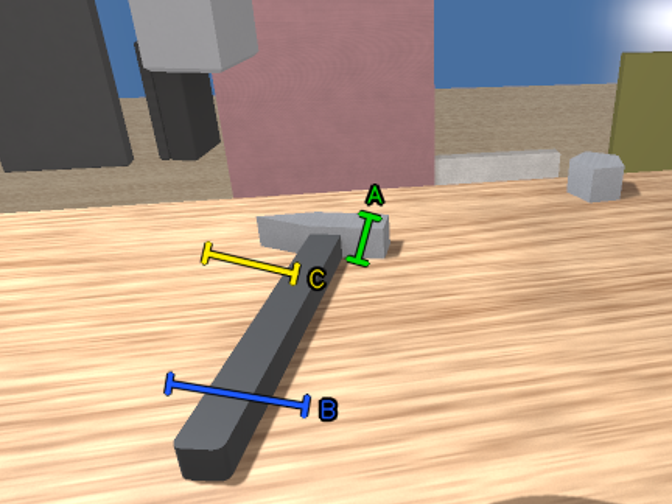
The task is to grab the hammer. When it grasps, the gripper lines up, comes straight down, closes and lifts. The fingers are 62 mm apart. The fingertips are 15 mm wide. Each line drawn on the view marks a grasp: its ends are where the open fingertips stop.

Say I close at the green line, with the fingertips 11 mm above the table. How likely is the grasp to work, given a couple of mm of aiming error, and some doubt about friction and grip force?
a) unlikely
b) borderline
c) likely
c
